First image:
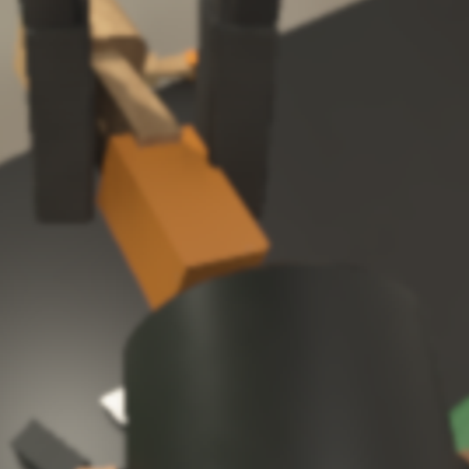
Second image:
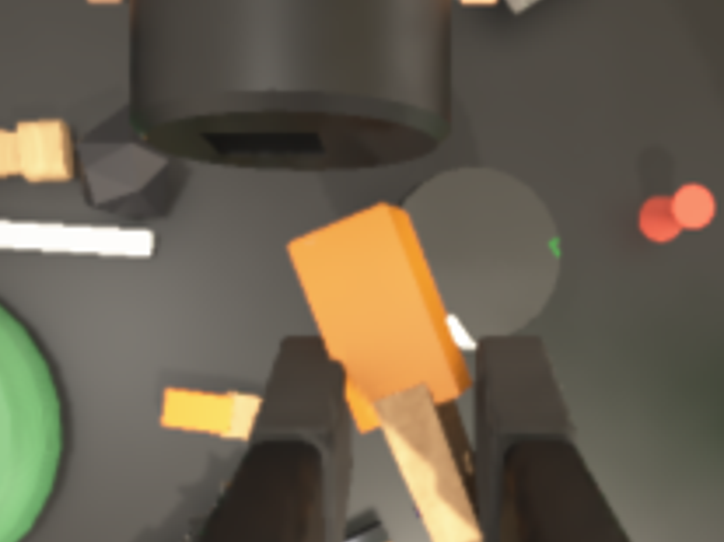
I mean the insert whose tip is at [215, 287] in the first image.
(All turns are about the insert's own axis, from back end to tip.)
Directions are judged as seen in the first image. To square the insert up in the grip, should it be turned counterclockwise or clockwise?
counterclockwise

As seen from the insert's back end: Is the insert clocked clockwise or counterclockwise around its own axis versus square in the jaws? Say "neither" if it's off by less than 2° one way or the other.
counterclockwise

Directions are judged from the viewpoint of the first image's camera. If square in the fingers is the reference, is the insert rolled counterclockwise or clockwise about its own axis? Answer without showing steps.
clockwise

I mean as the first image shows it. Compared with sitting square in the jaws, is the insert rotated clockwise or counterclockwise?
clockwise
